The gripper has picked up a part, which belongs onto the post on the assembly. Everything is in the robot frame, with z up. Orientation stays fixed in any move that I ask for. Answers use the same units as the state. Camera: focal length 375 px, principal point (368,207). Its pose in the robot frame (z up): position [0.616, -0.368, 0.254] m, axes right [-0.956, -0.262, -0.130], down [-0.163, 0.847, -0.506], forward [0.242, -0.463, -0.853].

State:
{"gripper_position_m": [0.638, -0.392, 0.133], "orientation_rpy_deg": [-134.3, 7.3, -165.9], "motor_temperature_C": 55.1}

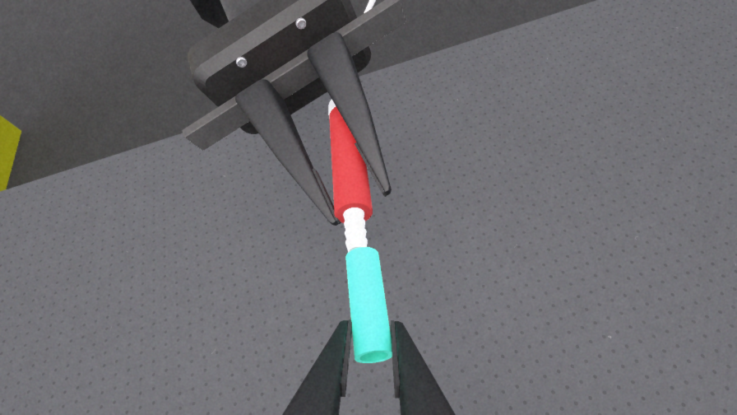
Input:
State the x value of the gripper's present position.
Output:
0.638
